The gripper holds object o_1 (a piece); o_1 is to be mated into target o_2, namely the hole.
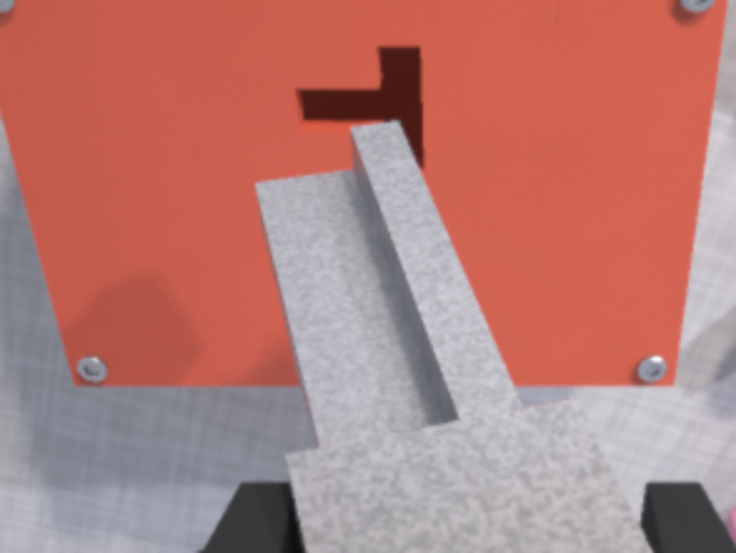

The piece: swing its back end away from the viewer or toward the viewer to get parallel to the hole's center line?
toward

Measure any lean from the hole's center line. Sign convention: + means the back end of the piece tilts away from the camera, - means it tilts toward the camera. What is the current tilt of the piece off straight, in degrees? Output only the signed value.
+7

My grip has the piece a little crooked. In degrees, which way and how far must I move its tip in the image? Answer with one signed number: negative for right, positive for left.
-19°

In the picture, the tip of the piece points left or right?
left

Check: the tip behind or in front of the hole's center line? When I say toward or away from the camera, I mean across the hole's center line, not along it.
behind

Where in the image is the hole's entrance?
[359, 110]

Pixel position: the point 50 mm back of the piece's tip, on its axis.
[401, 412]

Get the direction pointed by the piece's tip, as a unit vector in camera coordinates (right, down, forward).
[-0.28, -0.71, 0.64]

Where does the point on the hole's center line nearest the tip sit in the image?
[341, 180]

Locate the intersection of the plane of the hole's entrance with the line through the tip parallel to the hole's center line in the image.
[348, 118]

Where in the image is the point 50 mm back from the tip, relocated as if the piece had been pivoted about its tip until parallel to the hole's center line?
[281, 357]
